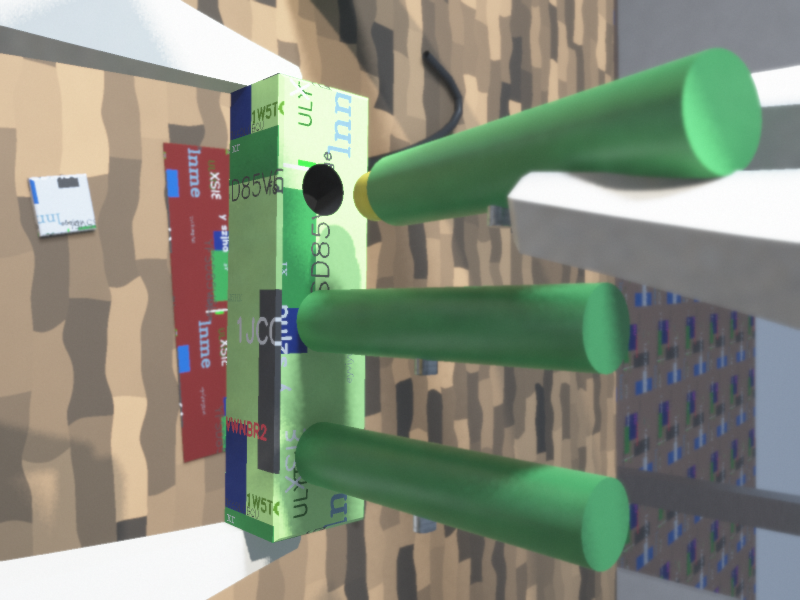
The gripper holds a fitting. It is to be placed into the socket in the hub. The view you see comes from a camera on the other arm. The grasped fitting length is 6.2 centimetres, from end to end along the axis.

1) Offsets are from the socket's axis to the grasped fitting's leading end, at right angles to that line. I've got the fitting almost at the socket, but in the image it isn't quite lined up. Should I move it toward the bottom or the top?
top
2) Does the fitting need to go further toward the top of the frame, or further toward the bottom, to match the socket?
Further toward the top
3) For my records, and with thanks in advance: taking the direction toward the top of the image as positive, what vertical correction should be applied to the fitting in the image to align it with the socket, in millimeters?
+2.5 mm
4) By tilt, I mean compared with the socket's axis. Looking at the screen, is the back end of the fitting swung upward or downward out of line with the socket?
upward
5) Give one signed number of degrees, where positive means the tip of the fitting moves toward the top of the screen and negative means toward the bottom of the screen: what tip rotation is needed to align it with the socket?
2
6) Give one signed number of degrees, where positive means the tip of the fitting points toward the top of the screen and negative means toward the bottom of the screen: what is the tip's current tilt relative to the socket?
-2
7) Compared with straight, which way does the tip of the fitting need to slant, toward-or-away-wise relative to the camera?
Toward the camera
